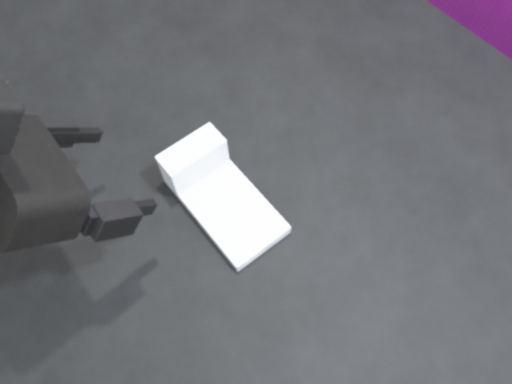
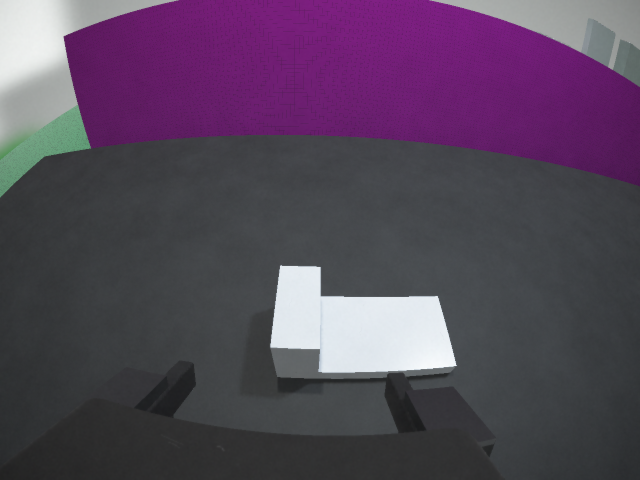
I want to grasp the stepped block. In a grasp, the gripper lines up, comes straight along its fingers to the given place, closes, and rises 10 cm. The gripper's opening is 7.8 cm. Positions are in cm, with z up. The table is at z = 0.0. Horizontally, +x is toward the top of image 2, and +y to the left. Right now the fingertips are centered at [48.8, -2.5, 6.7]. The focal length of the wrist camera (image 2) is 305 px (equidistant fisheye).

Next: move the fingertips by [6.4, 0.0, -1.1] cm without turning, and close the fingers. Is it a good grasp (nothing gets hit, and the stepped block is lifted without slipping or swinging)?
No

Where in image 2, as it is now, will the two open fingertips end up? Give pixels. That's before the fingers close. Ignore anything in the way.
[228, 277] and [367, 282]

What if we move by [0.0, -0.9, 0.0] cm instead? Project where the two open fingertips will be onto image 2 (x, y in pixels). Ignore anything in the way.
[216, 376] and [406, 383]

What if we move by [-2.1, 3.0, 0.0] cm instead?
[122, 406] and [308, 436]

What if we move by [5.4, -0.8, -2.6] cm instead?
[242, 307] and [378, 312]

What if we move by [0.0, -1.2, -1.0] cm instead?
[227, 385] and [406, 390]

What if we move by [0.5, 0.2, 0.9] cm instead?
[186, 352] and [383, 364]

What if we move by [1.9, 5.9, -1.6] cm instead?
[116, 338] and [250, 358]

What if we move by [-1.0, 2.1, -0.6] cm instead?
[151, 392] and [332, 413]

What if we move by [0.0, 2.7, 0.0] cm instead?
[140, 364] and [317, 386]
